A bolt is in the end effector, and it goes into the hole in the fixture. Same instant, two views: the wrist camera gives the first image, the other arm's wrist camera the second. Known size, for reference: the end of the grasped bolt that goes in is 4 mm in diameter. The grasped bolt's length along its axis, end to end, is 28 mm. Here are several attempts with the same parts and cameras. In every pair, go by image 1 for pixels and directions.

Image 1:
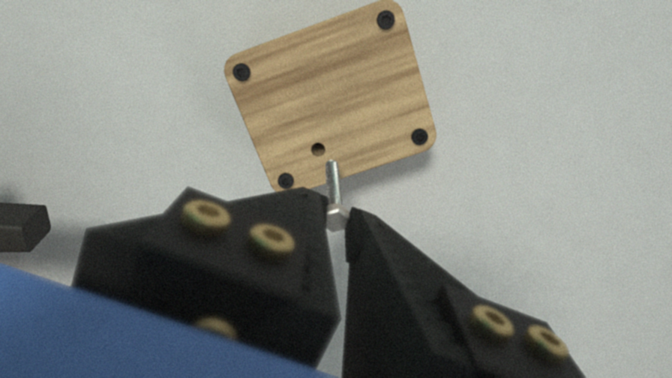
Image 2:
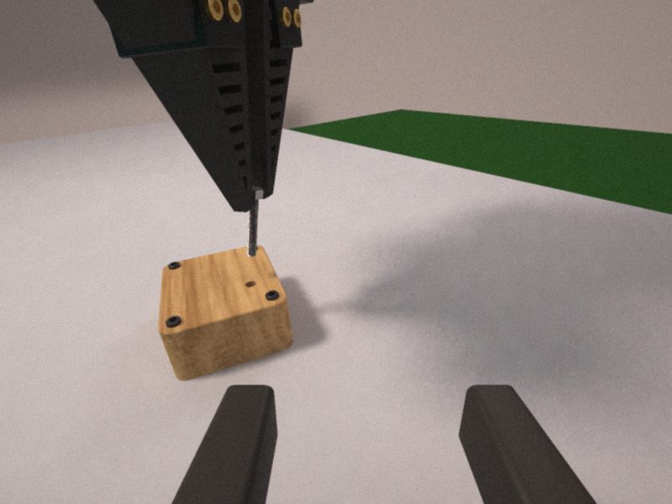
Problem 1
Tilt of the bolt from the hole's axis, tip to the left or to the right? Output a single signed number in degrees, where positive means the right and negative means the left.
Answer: -3
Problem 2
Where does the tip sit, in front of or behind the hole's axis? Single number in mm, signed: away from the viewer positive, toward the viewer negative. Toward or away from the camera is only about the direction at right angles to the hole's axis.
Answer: 1.2
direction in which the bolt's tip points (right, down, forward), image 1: [-0.04, -0.53, 0.85]

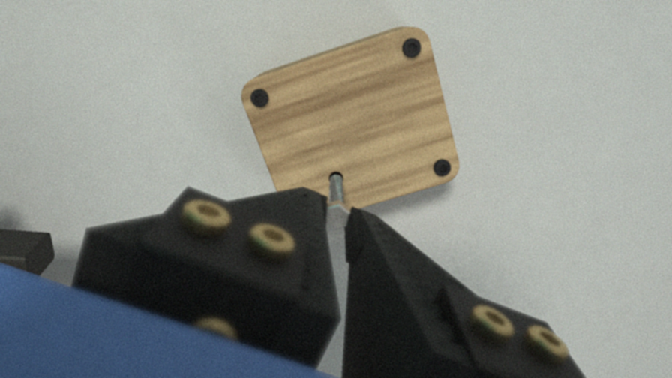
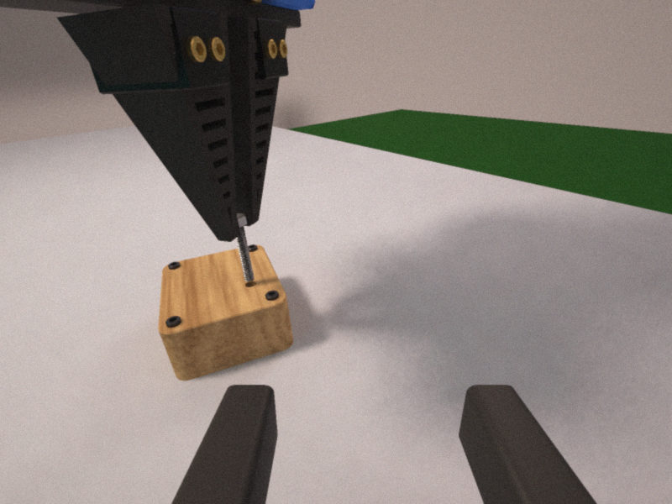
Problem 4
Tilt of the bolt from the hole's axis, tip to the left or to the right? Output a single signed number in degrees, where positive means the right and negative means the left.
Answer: 0
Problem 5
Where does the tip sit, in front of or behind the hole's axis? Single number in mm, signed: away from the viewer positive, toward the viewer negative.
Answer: 0.0
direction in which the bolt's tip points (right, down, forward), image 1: [0.00, -0.33, 0.94]

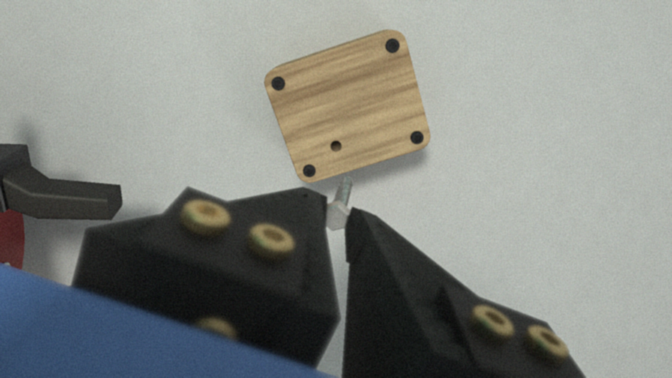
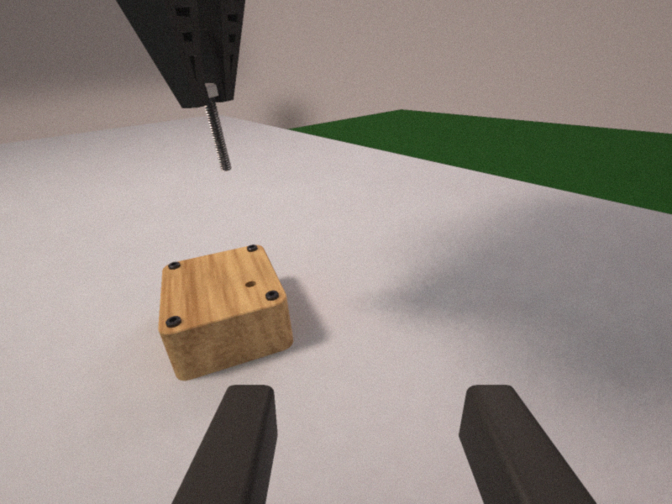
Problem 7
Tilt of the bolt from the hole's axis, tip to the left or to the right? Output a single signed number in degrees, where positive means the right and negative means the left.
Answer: 7
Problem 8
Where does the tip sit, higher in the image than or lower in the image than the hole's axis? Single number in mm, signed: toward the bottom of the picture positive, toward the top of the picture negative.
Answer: -0.9
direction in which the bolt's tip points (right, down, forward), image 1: [0.12, -0.32, 0.94]

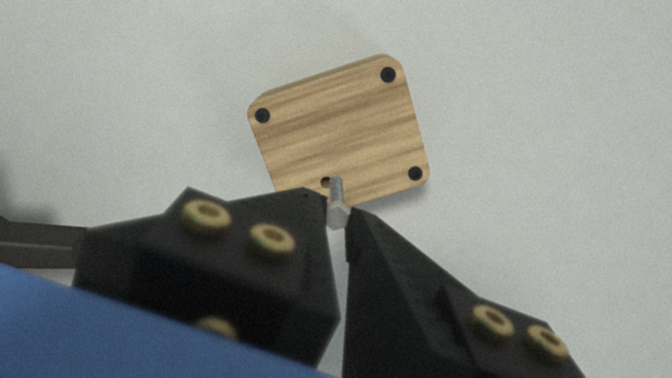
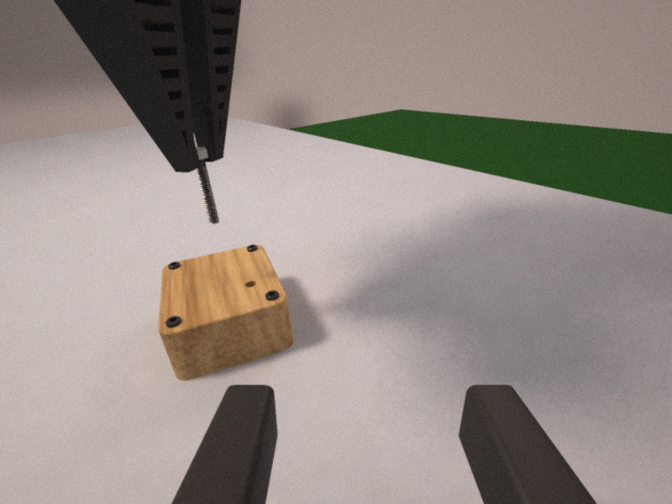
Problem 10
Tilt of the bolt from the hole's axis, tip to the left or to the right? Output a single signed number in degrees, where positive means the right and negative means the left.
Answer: 0
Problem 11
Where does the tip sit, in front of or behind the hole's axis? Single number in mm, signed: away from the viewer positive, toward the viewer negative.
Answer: -9.8
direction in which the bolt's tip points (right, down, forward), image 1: [0.00, -0.33, 0.94]

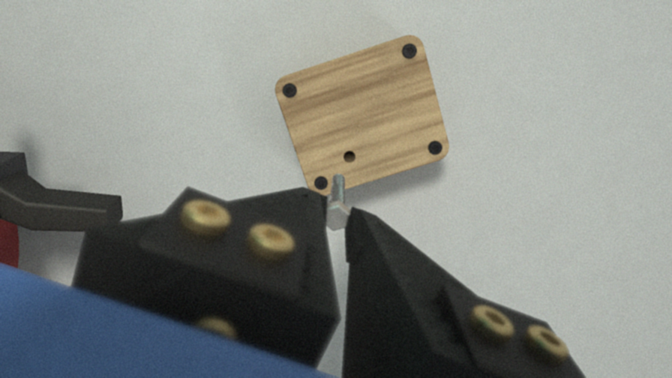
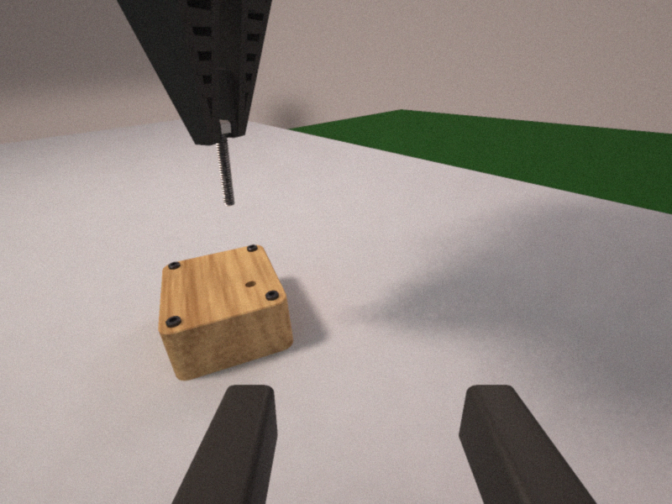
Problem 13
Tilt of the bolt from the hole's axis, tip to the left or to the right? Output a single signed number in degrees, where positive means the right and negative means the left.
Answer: 1
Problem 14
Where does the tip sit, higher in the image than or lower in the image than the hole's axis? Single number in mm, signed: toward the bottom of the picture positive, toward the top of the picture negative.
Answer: -0.6
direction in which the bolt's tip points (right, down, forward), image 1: [0.03, -0.35, 0.93]
